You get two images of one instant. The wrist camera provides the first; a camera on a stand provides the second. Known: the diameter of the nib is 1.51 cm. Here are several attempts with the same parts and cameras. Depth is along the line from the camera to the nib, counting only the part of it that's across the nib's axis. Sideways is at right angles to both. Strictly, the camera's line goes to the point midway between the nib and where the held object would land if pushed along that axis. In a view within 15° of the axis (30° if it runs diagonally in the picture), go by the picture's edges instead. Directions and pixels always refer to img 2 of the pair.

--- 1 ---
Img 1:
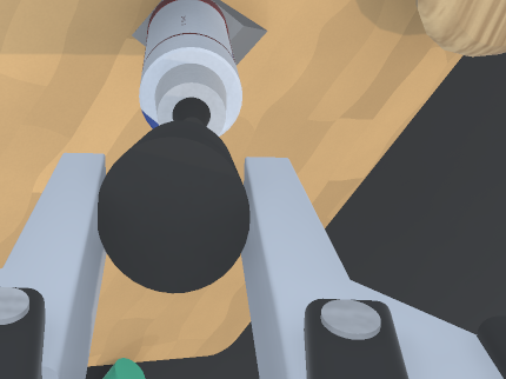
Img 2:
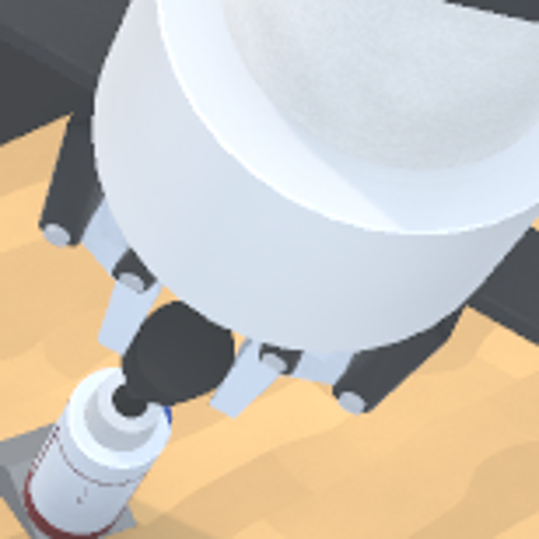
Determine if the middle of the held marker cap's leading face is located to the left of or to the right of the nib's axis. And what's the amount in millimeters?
right, 1.9 mm
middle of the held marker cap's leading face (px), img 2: [166, 360]
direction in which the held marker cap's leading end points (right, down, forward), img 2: [-0.15, 0.08, 0.99]

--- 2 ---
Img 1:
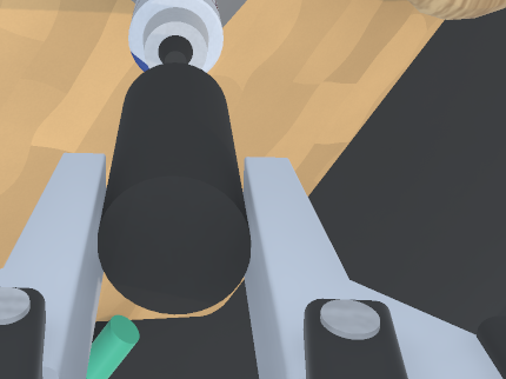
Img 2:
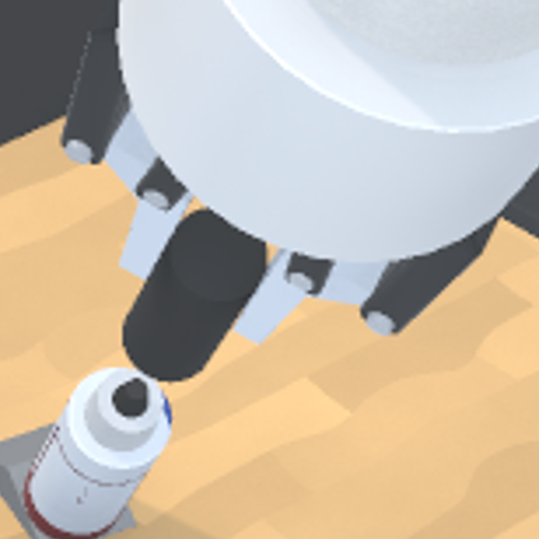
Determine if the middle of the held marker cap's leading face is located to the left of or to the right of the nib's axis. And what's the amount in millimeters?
0.0 mm
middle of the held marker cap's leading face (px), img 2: [167, 338]
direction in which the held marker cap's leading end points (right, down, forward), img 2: [-0.27, 0.36, 0.89]
